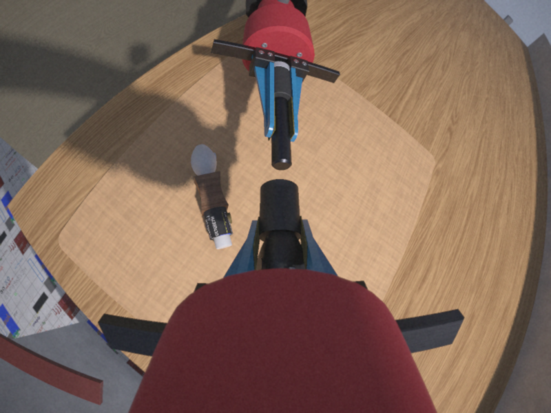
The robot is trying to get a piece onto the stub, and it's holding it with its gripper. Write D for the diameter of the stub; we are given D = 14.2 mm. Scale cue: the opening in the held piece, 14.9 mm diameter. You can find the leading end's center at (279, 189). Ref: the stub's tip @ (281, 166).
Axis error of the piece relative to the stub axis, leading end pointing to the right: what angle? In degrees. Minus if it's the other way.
0
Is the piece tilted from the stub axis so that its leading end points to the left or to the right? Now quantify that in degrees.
0 degrees
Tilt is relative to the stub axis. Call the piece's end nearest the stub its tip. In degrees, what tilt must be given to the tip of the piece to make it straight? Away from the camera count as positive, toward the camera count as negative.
-5°
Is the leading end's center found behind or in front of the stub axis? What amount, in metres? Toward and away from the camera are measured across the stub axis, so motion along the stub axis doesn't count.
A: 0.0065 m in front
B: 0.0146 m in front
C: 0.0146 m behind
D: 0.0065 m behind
A
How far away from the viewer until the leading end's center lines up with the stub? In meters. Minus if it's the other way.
+0.0065
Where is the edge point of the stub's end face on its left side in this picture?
(273, 166)
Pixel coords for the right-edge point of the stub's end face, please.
(289, 166)
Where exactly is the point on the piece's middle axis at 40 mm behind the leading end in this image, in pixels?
(280, 249)
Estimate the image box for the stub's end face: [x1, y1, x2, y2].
[273, 162, 289, 170]
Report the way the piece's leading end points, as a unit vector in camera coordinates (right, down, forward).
[-0.01, -0.88, 0.47]
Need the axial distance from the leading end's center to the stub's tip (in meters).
0.0205 m
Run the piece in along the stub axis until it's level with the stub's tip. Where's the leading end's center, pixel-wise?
(278, 161)
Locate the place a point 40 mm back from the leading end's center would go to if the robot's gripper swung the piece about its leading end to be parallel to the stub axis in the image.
(280, 251)
